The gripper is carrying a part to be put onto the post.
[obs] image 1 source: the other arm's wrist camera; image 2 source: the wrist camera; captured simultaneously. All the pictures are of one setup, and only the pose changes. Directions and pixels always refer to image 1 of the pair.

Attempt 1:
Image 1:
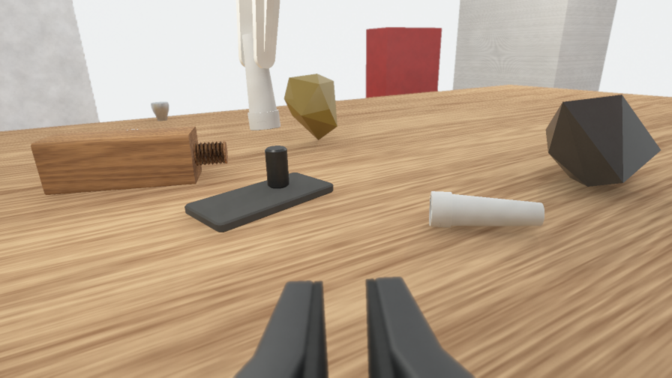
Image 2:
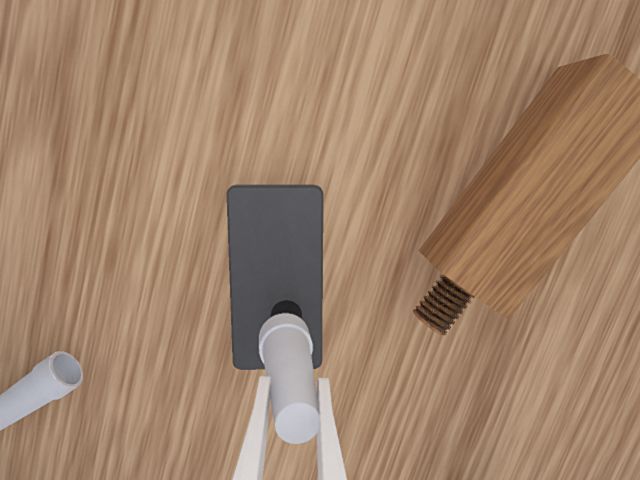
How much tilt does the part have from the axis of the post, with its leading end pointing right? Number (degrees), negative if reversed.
3
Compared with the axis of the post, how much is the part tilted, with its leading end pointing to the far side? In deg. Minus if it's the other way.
-5
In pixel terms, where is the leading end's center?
(265, 128)

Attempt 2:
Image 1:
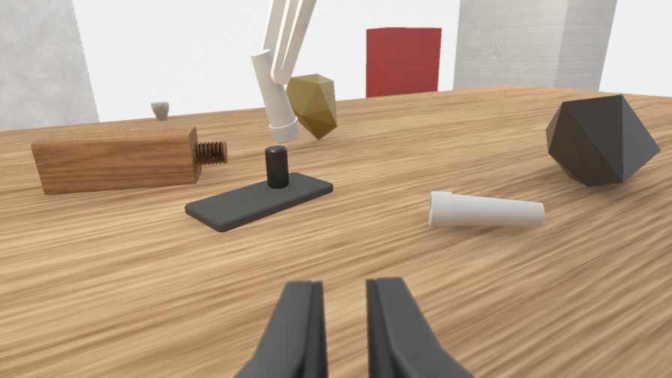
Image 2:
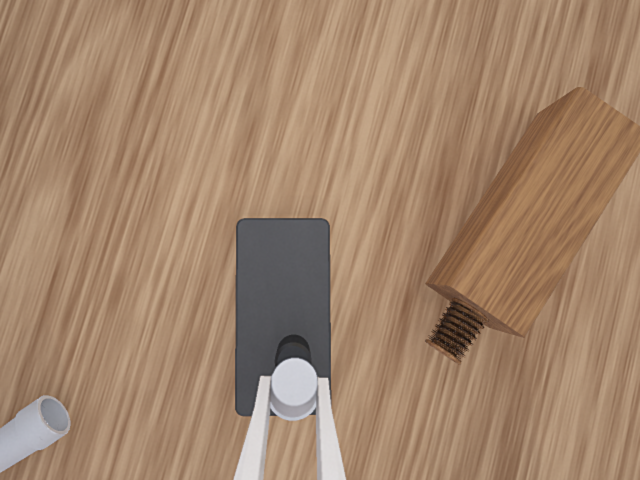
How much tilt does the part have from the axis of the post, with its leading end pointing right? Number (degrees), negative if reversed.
14
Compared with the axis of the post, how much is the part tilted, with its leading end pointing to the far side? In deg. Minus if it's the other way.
10
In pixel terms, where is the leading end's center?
(288, 136)

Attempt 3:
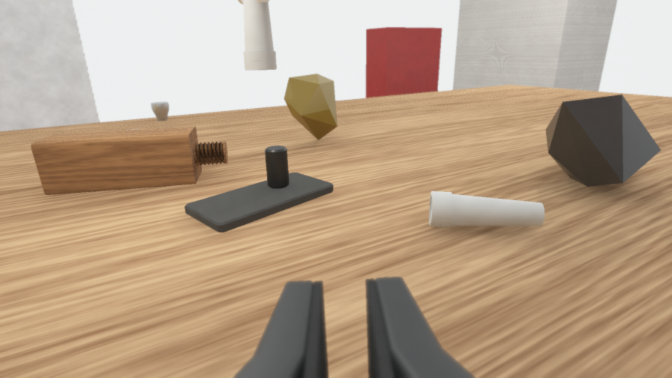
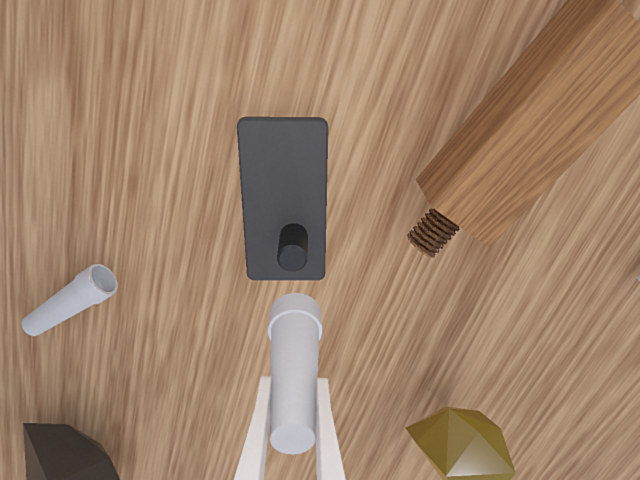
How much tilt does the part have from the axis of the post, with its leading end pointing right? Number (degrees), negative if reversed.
0
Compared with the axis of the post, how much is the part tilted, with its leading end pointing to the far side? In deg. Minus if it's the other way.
-1
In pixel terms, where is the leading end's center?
(260, 69)

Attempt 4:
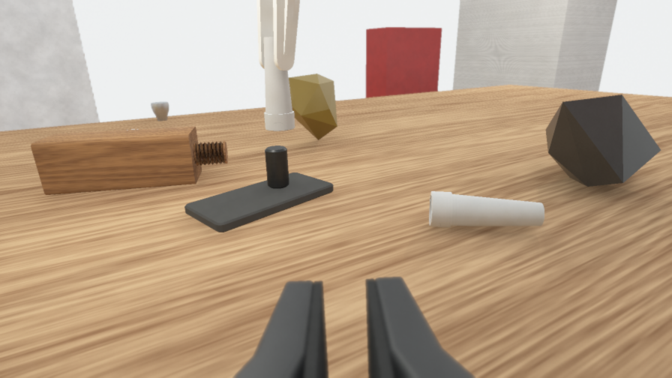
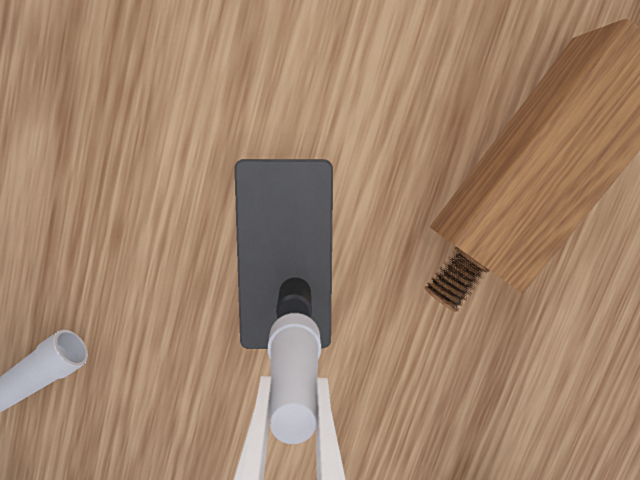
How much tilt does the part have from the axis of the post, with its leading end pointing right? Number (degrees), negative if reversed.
0
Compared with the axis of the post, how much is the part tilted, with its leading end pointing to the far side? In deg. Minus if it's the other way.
-1
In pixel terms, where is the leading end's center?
(280, 128)

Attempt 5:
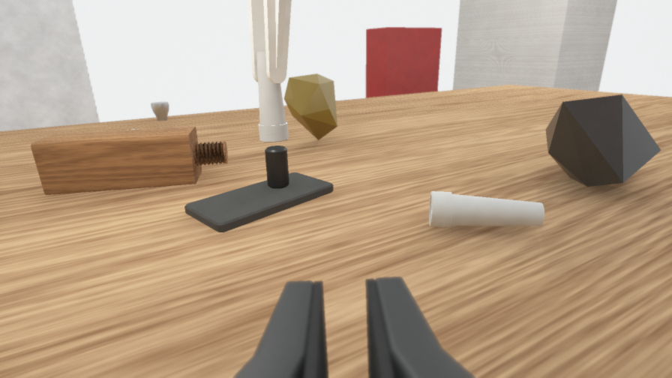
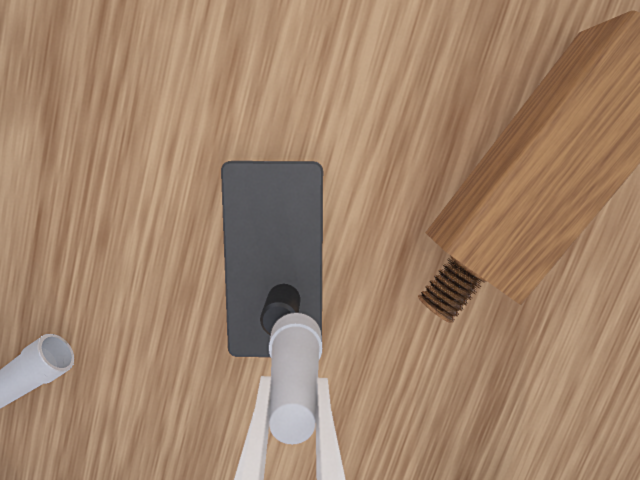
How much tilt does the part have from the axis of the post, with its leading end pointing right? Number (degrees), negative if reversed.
1
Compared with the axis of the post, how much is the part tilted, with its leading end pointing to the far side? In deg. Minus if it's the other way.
-2
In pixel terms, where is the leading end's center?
(274, 139)

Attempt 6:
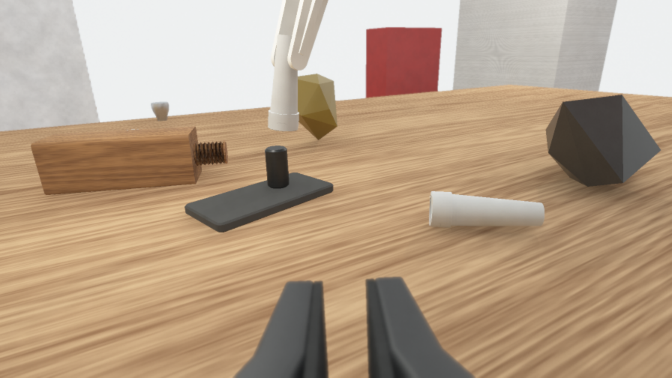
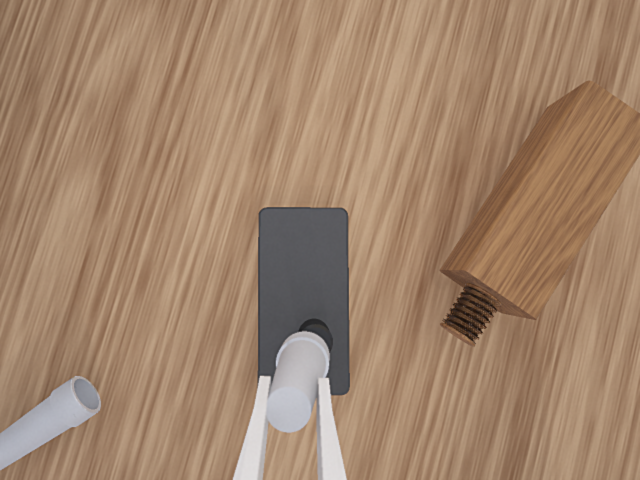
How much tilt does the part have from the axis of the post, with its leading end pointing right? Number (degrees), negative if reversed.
-7
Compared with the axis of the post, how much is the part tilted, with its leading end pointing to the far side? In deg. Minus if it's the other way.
2
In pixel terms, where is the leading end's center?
(283, 128)
